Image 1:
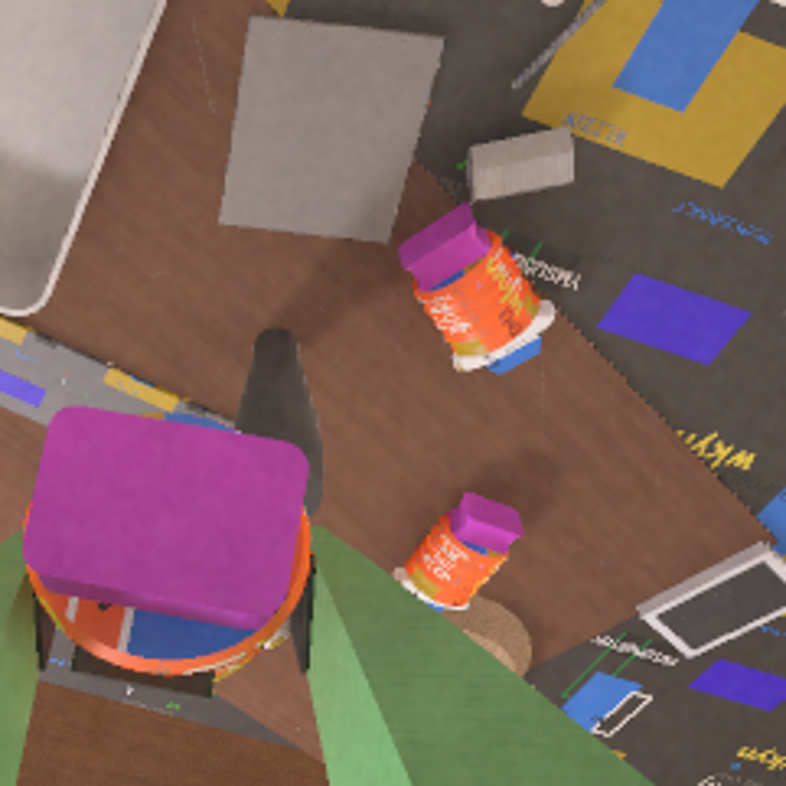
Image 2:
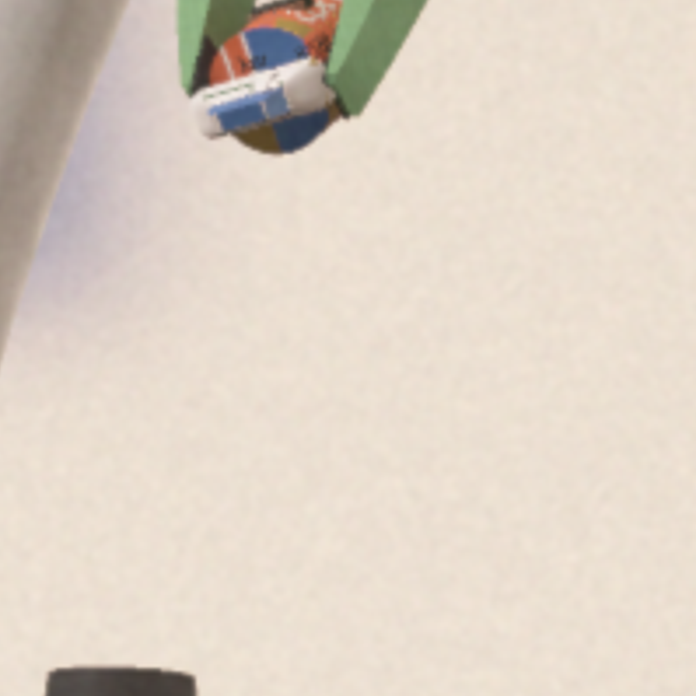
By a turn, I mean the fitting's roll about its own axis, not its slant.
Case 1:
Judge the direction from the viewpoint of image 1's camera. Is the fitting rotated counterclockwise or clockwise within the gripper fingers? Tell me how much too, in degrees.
10.6° clockwise
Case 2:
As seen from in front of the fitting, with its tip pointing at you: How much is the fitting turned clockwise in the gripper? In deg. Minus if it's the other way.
-10.6
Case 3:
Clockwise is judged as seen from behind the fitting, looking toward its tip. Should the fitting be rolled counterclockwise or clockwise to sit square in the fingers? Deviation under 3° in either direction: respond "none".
Counterclockwise
